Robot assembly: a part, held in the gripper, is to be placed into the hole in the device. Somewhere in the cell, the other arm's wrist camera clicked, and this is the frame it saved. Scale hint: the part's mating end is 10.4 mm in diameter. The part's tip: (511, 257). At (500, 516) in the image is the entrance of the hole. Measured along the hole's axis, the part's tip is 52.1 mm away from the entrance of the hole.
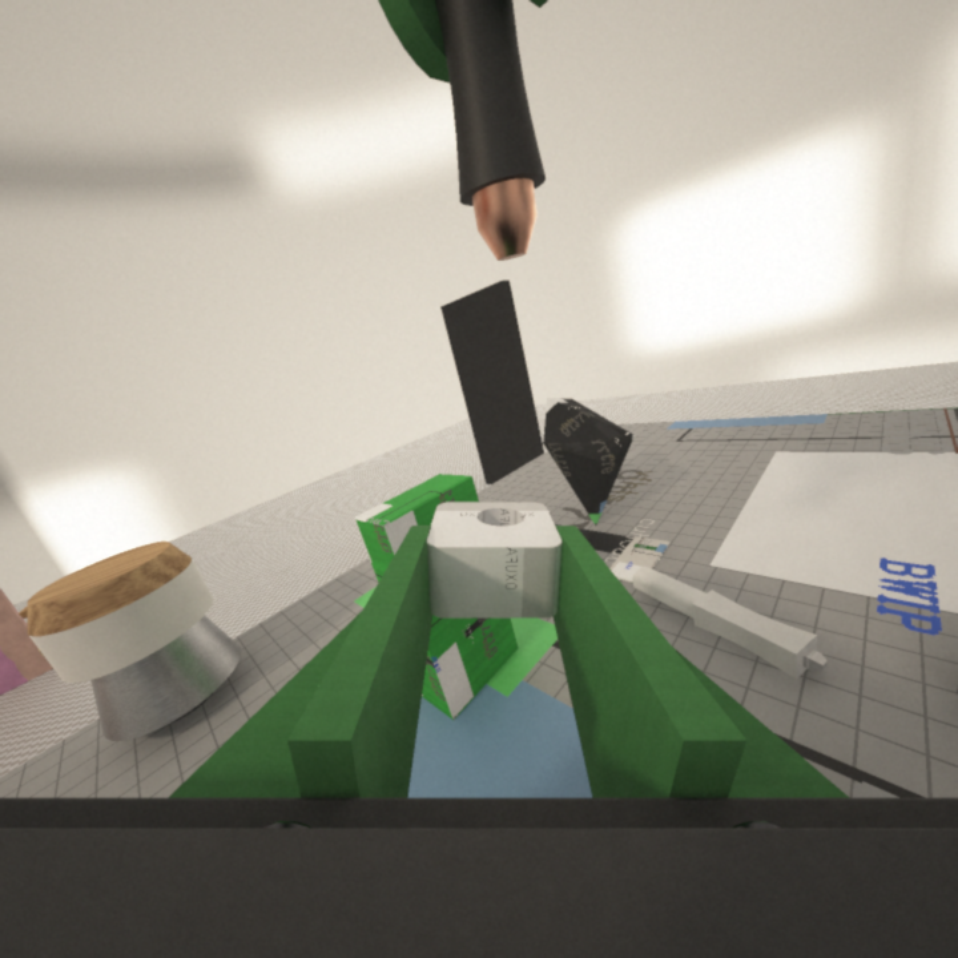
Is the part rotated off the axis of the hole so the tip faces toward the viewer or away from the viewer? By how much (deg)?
away, 8°
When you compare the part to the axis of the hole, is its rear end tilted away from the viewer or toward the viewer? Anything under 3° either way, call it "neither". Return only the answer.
toward
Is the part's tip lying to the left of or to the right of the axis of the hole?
right
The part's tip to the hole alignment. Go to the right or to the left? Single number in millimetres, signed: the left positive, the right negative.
1.3
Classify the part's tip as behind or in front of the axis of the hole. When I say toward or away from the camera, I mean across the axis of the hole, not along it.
in front
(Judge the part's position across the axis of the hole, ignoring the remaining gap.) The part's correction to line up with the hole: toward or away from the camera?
Away
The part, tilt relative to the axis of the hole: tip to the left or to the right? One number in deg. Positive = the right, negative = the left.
11
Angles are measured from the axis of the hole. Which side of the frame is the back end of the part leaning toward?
Left
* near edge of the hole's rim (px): (500, 526)
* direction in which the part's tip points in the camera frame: [0.20, 0.90, 0.39]
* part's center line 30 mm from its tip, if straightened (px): (516, 41)
